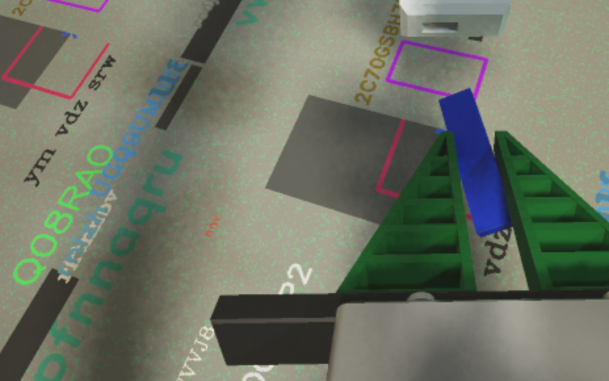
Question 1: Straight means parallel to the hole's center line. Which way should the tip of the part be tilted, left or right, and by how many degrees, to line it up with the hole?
Right, 11 degrees
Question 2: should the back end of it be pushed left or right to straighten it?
left
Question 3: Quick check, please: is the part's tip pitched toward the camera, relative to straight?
No
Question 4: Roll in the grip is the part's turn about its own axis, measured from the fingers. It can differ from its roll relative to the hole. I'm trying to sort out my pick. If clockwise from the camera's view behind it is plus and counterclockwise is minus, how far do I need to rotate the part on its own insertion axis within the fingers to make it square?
21°
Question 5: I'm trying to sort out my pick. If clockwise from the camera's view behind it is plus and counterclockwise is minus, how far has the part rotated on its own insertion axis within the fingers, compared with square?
-21°
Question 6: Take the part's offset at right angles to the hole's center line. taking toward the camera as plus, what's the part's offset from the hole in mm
-3.9 mm
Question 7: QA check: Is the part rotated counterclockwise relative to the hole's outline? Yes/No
Yes
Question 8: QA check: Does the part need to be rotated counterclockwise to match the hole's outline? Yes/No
No
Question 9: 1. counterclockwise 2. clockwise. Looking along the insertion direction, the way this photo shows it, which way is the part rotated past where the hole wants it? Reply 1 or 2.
1
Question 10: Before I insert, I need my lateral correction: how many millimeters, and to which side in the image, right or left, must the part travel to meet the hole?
4.0 mm, left
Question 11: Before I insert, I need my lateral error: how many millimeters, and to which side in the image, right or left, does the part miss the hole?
4.0 mm, right
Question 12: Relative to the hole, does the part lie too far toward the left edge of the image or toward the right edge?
It lies too far toward the right edge.
